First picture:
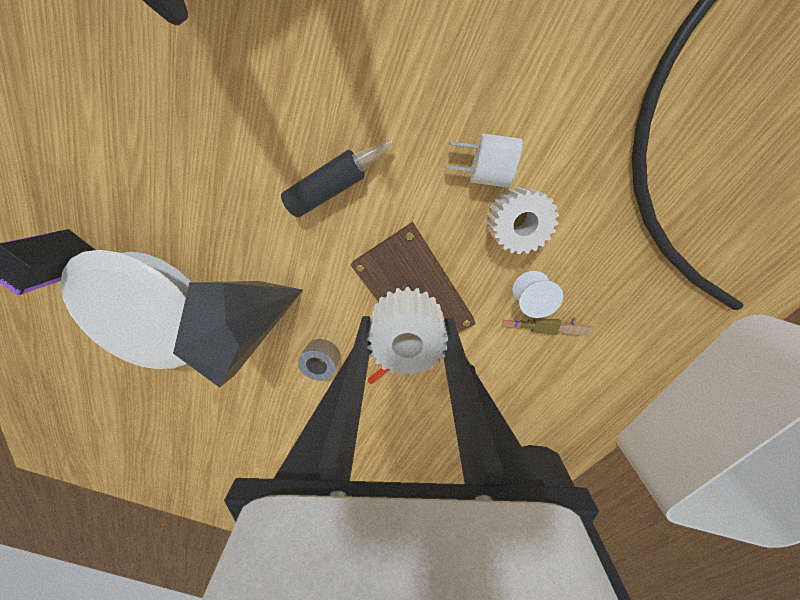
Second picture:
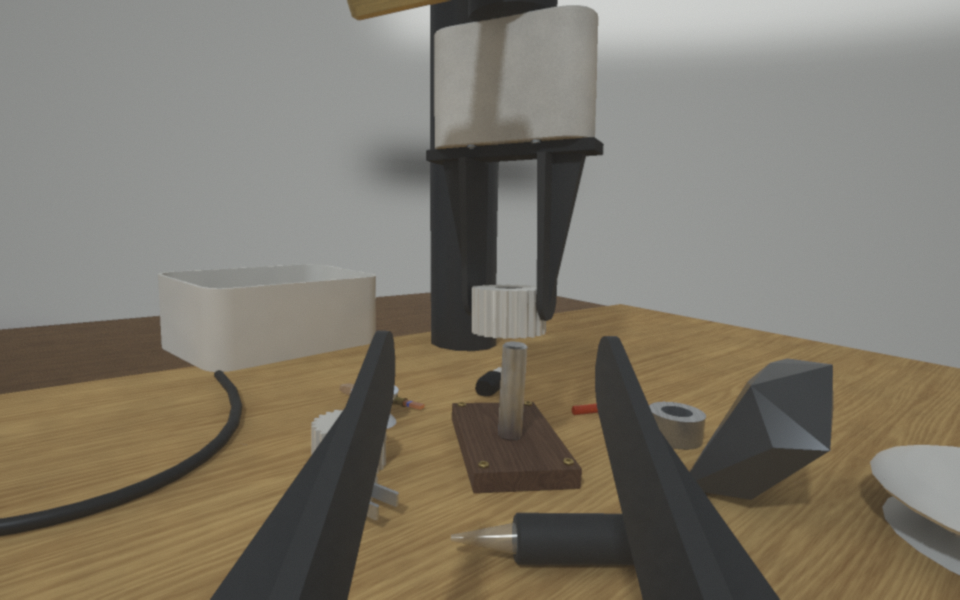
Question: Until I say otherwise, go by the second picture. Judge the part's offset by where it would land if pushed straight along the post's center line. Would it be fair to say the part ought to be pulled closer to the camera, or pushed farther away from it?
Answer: pushed
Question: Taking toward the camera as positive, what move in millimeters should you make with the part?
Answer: -9.7 mm
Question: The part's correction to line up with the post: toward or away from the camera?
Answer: Away
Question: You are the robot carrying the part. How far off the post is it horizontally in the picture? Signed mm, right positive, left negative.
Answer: -3.8 mm
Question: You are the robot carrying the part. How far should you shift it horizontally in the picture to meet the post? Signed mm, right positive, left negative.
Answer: +3.8 mm
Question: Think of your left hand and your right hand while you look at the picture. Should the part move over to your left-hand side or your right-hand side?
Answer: It should move over to the right-hand side.
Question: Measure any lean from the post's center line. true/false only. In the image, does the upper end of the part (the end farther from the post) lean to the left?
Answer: true
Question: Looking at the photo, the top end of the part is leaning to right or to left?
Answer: left
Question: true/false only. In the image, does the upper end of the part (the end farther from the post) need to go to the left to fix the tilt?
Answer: false
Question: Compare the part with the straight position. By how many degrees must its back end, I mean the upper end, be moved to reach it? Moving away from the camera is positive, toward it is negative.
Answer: -3.3°
